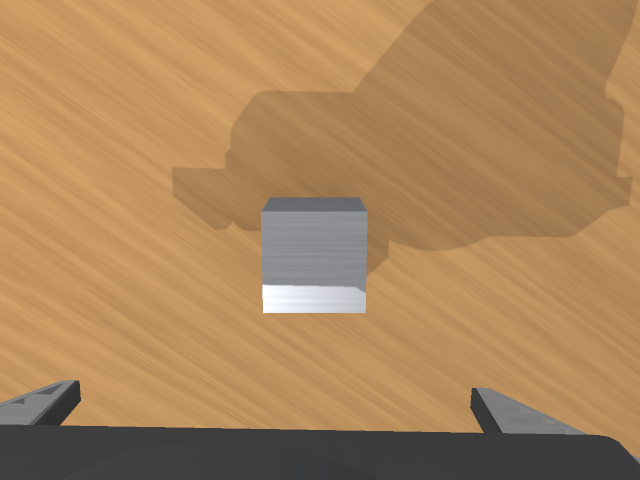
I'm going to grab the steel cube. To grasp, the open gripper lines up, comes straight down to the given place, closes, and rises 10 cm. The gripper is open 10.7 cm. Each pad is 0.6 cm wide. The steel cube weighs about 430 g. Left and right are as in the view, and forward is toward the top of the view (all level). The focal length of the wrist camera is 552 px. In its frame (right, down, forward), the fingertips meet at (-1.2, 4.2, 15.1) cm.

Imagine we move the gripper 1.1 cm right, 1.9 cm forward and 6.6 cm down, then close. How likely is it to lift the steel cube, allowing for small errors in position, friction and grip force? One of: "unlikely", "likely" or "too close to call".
likely

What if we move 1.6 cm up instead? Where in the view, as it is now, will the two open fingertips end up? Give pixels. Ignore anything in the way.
(52, 422) and (488, 429)

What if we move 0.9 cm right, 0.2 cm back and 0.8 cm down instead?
(124, 384) and (493, 390)
